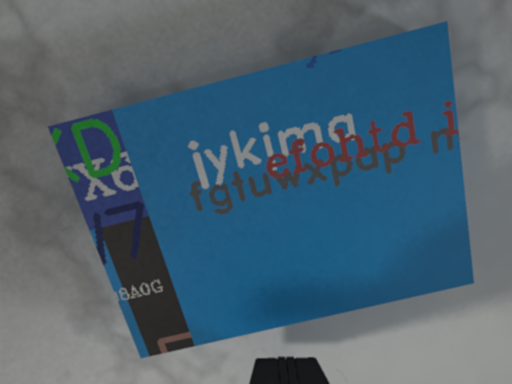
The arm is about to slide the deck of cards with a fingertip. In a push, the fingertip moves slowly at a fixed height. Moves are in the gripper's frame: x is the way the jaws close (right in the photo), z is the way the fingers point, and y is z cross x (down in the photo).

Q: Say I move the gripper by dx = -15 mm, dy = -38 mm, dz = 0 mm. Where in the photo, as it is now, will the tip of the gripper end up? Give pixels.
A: (232, 252)

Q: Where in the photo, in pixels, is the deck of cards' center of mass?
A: (273, 199)

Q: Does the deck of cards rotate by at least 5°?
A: Yes.

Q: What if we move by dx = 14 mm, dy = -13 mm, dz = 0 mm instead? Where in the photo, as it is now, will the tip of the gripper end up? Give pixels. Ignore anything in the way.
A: (334, 330)
